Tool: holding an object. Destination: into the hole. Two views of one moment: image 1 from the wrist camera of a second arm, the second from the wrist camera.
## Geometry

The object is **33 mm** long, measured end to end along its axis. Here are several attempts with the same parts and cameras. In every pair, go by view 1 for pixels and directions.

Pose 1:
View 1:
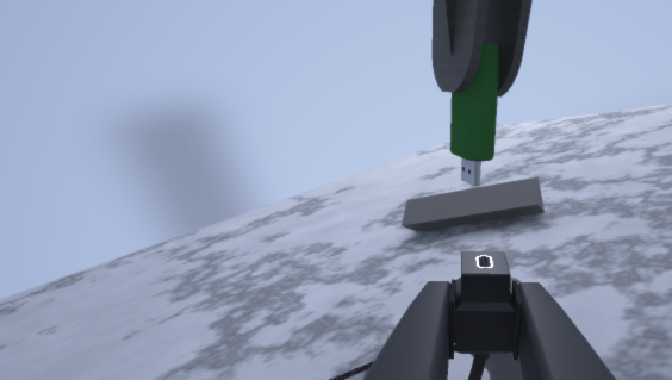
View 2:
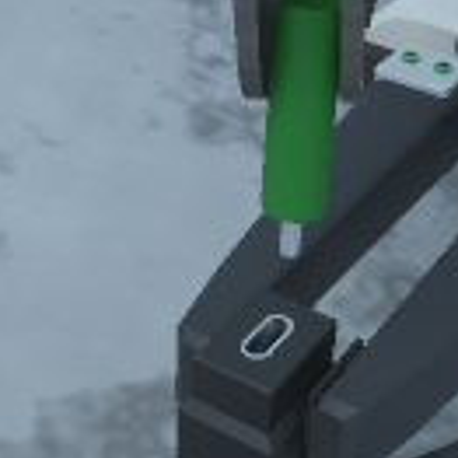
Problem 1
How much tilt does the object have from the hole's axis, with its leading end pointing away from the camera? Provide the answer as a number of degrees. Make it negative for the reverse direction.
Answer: 3
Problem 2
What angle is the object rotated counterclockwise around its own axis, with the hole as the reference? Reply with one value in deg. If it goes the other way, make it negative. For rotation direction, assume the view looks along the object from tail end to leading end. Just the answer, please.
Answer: 26
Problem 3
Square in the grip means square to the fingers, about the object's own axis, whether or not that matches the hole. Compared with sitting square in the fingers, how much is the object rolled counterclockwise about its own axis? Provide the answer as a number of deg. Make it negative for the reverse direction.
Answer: 0
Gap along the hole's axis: 2.1 cm

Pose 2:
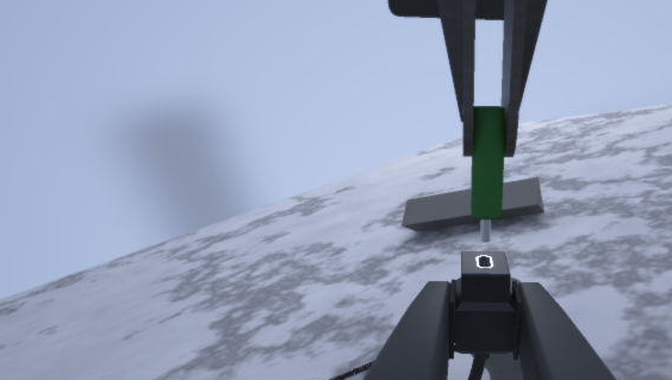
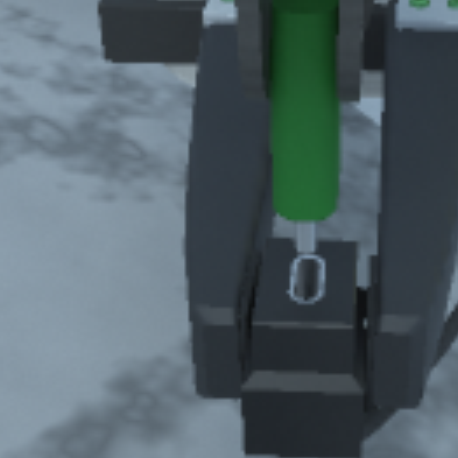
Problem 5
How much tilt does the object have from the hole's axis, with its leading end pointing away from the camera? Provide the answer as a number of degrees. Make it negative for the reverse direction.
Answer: 0
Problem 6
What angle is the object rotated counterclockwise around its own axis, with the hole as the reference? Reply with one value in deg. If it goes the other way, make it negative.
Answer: 0
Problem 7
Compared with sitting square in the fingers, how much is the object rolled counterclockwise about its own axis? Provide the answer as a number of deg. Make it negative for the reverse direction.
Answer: 0
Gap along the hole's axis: 0.7 cm

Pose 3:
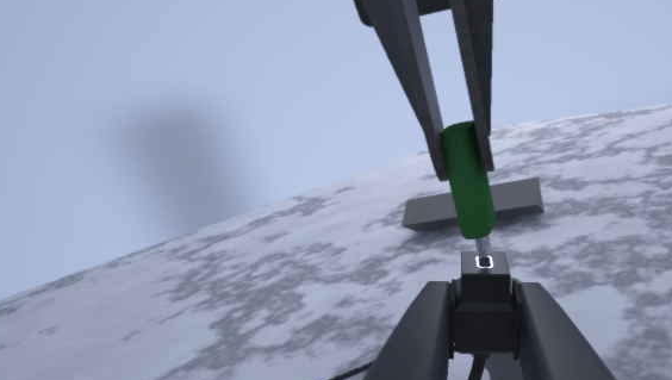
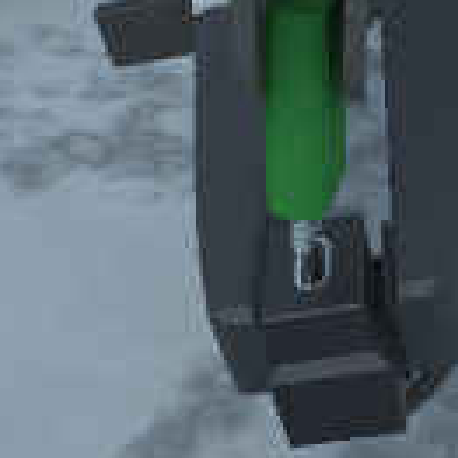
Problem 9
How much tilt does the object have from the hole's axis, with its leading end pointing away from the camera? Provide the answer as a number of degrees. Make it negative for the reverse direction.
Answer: 4
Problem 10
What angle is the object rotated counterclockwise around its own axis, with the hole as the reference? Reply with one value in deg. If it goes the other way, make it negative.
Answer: -13
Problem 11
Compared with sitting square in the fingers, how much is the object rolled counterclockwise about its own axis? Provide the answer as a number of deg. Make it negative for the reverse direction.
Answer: -11
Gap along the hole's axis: 0.3 cm

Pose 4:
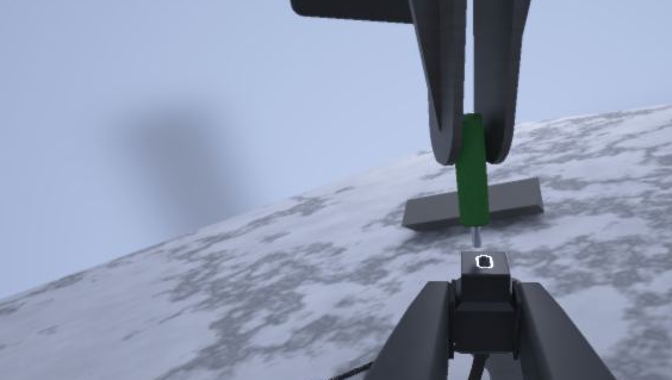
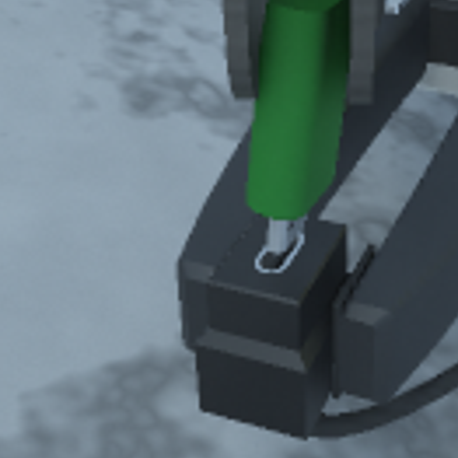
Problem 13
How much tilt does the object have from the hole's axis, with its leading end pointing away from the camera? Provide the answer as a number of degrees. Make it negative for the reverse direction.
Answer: 3
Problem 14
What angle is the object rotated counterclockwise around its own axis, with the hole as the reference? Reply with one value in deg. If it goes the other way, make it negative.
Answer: -2
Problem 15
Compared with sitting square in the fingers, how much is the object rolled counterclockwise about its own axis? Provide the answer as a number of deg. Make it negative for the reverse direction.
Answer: -19
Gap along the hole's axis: 0.5 cm

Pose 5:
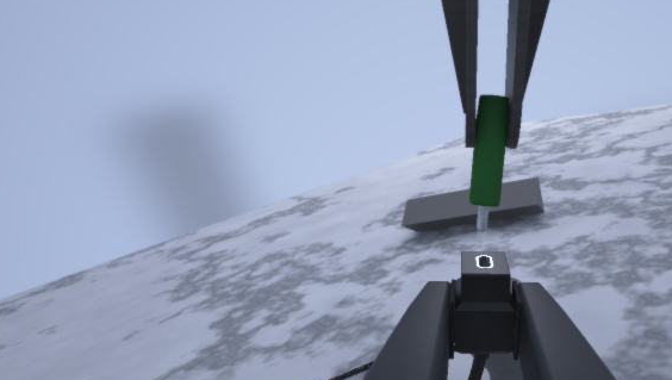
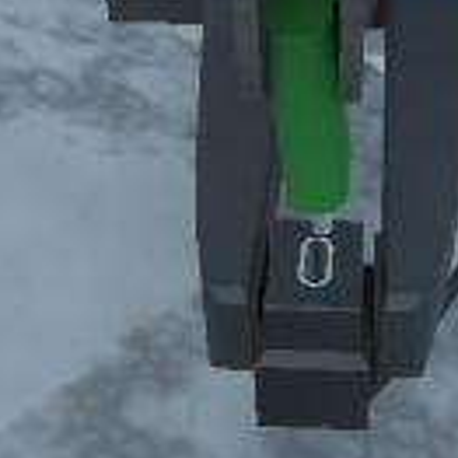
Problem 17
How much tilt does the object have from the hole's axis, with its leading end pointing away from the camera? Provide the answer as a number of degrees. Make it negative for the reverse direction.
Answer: -7
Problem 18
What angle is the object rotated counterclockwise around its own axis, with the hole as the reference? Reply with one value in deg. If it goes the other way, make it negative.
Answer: 0
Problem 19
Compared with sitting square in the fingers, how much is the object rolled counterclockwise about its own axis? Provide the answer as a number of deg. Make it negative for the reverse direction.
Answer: 0
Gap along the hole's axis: 0.9 cm

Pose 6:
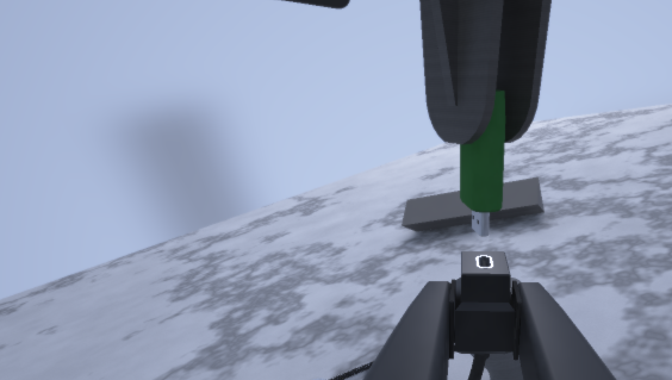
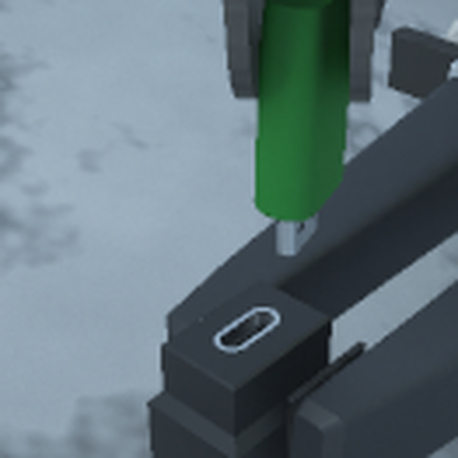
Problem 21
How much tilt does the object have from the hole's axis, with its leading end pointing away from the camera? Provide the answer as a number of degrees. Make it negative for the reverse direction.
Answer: 2
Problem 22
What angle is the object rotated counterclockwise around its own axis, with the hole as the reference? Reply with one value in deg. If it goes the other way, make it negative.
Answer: 17
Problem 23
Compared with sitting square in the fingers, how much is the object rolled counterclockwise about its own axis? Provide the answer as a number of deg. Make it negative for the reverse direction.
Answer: -20
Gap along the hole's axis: 1.1 cm
